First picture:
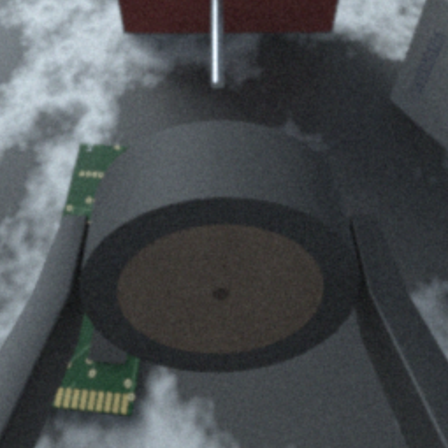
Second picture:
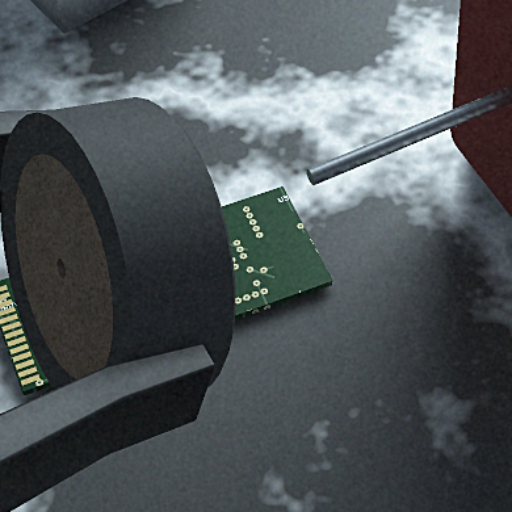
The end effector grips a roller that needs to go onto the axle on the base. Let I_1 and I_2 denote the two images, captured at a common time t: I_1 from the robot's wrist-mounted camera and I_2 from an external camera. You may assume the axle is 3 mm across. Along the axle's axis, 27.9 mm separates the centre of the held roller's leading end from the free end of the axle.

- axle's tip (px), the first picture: (217, 84)
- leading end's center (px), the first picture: (217, 209)
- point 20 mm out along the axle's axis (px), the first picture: (218, 168)
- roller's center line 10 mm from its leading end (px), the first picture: (219, 254)
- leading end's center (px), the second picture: (162, 246)
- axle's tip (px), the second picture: (310, 177)
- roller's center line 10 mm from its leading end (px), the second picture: (106, 258)
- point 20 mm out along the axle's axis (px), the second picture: (204, 221)
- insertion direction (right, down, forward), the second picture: [0.86, -0.37, 0.35]
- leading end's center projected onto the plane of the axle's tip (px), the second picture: (310, 184)
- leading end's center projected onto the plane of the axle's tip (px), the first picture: (217, 89)
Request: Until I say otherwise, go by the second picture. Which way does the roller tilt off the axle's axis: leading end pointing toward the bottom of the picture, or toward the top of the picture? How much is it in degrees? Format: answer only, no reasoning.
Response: down, 9.3 deg
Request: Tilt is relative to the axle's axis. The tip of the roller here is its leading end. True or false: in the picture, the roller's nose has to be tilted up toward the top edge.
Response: True
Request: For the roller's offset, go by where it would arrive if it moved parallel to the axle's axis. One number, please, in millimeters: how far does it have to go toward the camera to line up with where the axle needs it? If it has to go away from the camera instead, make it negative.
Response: +1.7 mm
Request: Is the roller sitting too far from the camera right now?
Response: Yes
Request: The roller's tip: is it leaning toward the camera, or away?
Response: away
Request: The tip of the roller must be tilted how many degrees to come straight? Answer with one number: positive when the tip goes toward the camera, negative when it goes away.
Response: +15.1°
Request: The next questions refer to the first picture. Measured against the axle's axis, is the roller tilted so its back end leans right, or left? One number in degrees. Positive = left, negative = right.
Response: -1.4
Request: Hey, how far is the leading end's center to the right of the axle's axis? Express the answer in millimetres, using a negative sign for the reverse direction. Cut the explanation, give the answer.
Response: -0.2
